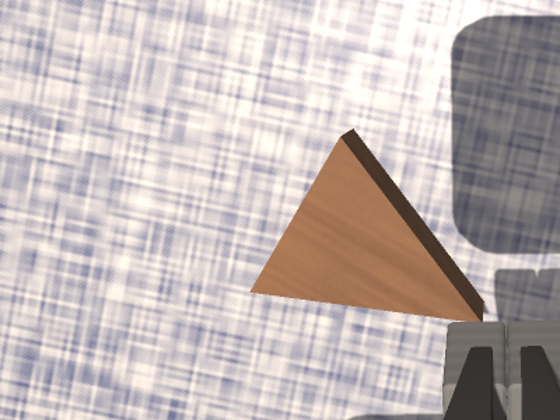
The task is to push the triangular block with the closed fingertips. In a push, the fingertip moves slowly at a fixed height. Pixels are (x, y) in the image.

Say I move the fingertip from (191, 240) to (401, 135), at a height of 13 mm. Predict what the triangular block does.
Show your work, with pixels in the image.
In the image, it goes mostly right.
The center of mass is at (363, 242).
The push's line passes above the center of mass.
Pushing right, above the center of mass, turns it clockwise.
Answer: It slides, and turns clockwise by about 30° (seen from above).
